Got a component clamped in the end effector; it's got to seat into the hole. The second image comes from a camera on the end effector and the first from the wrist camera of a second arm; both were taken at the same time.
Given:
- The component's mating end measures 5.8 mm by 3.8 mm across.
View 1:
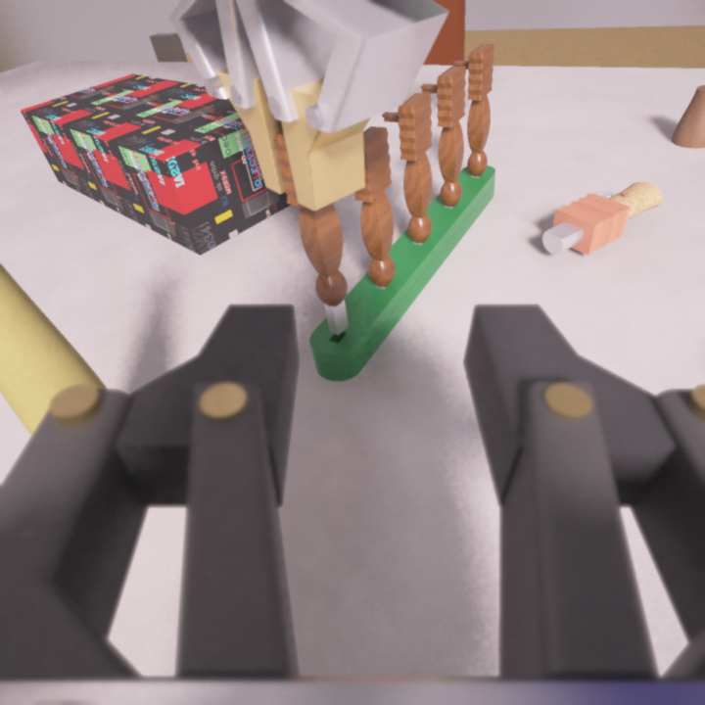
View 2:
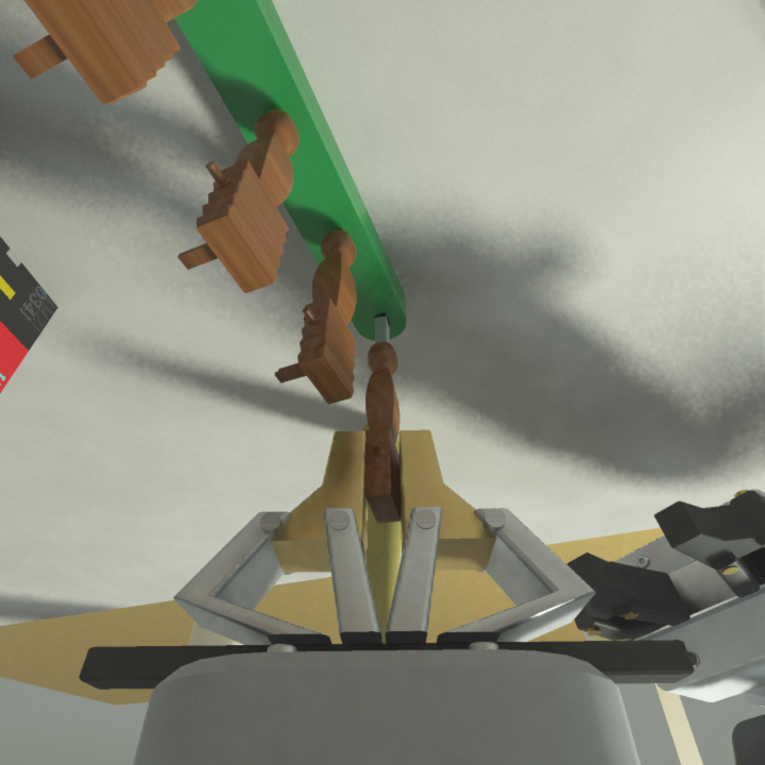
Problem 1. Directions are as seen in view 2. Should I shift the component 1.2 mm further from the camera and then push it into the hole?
Not yet. Twist the component 10 deg anticlockwise, as seen from its back end. Then make that move, and slide it straight in.
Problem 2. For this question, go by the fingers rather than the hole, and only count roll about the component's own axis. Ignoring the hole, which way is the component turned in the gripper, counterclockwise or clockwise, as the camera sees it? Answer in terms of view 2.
It's turned counterclockwise in the gripper.
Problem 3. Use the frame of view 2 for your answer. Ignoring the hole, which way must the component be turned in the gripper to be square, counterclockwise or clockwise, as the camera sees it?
It must be turned clockwise in the gripper.
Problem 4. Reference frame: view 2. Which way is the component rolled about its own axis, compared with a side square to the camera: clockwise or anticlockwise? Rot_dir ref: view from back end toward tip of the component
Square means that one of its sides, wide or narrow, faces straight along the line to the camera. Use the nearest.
anticlockwise
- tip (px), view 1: (339, 329)
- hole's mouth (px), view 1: (337, 336)
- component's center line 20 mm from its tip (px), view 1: (330, 282)
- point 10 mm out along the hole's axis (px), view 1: (333, 314)
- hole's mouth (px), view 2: (382, 320)
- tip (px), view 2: (382, 323)
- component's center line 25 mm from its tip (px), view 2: (382, 376)
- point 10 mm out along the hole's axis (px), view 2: (382, 340)
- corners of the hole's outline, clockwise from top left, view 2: (373, 315), (384, 312), (391, 324), (380, 328)
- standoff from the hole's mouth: 2.7 mm
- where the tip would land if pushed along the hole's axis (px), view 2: (382, 317)
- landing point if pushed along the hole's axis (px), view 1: (340, 334)
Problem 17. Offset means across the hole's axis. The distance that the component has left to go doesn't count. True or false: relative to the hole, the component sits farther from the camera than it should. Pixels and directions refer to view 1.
True
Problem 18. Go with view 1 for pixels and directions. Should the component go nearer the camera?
Yes
